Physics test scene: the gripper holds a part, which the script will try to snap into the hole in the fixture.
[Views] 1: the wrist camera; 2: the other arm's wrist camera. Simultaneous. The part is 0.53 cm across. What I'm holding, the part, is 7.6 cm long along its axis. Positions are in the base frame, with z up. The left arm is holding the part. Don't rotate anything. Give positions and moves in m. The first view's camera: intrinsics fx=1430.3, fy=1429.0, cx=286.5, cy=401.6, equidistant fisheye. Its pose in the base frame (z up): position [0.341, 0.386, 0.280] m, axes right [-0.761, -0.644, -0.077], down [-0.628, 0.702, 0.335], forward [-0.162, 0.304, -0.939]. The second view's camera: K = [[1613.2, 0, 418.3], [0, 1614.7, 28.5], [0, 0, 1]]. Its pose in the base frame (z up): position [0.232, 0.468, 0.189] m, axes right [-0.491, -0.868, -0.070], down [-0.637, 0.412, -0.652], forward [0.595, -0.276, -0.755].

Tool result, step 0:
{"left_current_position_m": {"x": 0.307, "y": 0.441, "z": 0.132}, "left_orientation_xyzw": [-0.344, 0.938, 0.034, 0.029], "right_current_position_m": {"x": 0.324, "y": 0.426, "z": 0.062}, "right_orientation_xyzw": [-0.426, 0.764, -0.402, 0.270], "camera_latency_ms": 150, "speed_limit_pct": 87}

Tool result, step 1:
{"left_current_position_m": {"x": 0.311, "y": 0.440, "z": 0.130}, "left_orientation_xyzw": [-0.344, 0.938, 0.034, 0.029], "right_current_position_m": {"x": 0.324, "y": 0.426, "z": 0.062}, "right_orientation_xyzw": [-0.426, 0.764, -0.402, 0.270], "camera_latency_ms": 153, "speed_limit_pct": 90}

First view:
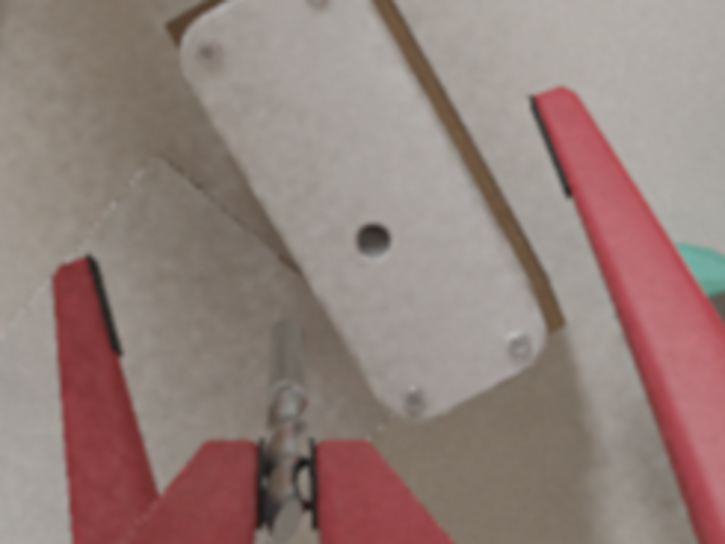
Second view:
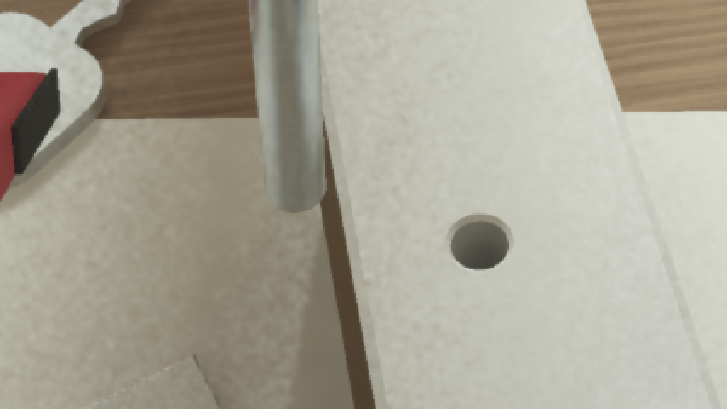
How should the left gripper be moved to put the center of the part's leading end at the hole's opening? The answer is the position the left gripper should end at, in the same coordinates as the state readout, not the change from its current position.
{"x": 0.308, "y": 0.424, "z": 0.112}
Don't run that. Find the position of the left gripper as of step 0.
{"x": 0.307, "y": 0.441, "z": 0.132}
